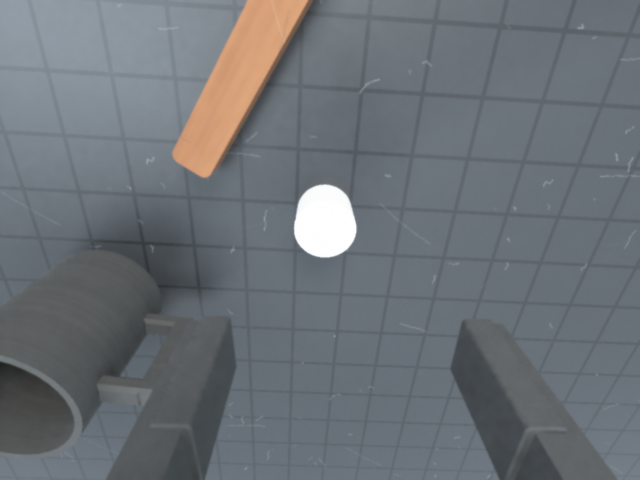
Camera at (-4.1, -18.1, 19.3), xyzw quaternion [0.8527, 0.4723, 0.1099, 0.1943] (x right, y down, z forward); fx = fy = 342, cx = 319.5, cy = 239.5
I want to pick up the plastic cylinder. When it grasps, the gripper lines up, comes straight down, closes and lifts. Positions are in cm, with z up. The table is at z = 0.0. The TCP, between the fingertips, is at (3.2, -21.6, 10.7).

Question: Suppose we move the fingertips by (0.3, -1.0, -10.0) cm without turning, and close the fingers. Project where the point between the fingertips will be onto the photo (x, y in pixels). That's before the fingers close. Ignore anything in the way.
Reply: (321, 237)

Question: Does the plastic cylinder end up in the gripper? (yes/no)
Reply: yes
